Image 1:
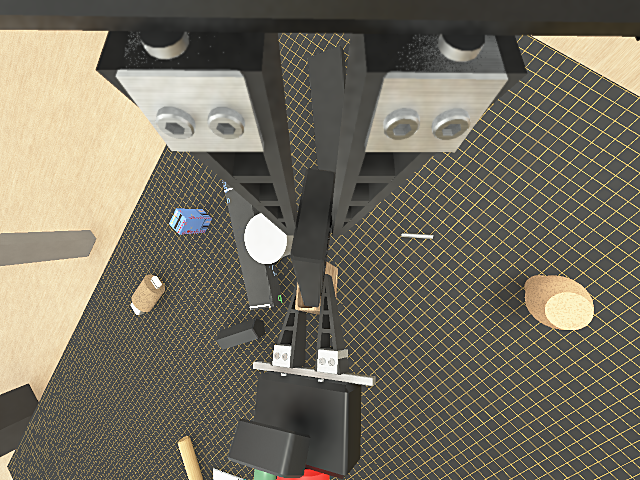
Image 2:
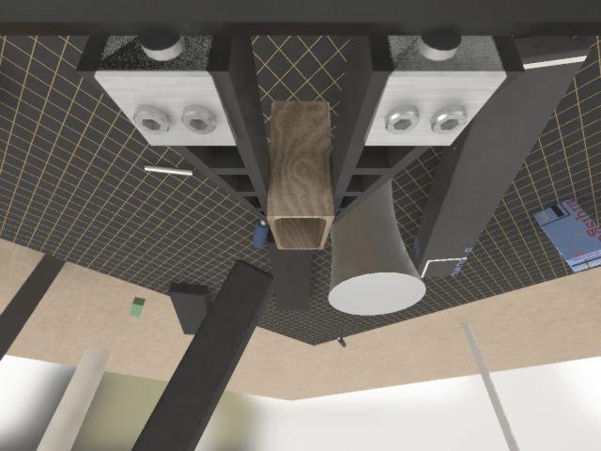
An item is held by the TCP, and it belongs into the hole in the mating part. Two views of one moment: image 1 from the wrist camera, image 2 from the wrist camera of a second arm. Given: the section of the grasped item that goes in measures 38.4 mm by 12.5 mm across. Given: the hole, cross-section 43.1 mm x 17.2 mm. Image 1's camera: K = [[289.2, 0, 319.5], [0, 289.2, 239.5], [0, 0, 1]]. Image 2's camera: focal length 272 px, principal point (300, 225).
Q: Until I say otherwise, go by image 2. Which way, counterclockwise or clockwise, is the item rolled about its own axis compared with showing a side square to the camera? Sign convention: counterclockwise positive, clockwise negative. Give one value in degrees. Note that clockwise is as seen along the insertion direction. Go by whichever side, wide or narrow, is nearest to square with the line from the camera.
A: 7
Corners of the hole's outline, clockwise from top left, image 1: (301, 259), (318, 258), (314, 308), (296, 307)
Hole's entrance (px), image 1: (307, 282)
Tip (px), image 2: (261, 271)

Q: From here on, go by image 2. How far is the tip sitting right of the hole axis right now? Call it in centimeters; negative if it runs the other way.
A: -1.4

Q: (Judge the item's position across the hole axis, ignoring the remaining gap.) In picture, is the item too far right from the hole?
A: No
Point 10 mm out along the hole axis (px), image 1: (302, 280)

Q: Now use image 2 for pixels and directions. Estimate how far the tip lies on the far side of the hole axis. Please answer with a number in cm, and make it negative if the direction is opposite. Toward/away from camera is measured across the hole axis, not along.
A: -0.2
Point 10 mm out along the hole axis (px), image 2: (300, 262)
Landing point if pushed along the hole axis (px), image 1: (322, 286)
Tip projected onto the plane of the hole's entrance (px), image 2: (263, 234)
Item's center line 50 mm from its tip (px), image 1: (314, 267)
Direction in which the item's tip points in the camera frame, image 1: [-0.02, 0.34, 0.94]
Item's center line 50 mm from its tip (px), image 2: (186, 416)
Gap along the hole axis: 1.4 cm
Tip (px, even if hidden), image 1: (314, 282)

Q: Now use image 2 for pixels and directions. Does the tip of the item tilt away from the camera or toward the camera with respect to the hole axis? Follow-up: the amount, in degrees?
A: Toward, 3 deg

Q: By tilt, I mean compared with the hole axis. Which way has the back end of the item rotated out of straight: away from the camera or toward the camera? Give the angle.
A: Away from the camera, 3°

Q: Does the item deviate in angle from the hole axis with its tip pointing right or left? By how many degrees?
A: Right, 26 deg

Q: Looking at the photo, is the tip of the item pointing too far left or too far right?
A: It's pointing too far right.

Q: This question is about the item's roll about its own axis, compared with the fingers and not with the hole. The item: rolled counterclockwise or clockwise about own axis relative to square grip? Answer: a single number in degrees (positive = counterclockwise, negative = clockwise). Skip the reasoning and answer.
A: -8

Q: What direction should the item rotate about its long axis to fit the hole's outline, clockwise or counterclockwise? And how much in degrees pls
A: Counterclockwise, 3 deg
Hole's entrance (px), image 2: (300, 236)

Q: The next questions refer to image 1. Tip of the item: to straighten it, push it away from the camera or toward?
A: Toward

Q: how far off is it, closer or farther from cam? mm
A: closer, 14 mm
